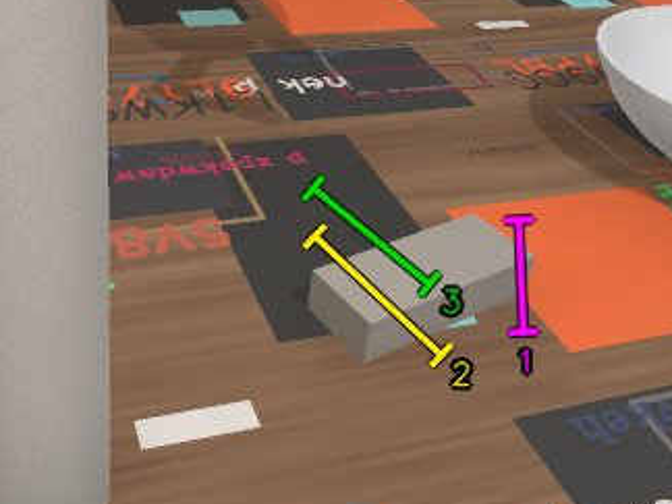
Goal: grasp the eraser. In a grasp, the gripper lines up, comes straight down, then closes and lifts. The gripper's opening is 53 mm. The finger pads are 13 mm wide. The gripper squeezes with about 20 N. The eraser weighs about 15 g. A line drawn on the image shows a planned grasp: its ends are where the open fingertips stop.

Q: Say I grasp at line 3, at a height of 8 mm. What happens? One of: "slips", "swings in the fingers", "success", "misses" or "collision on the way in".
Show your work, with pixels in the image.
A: Open fingertips: (313, 188) and (429, 284)
Way in: a finger hits the eraser at (454, 266).
Answer: collision on the way in
